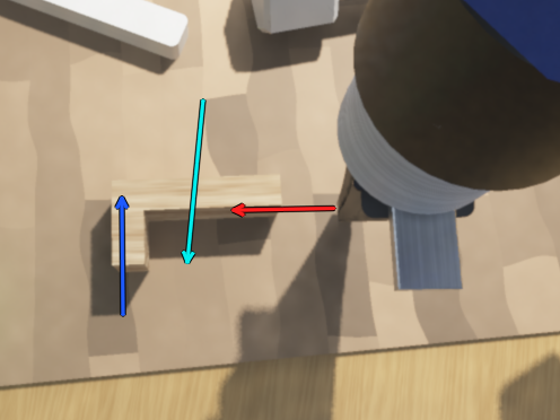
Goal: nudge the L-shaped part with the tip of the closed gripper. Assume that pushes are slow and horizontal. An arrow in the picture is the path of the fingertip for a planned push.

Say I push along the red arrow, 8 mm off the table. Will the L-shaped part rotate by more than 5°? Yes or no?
No
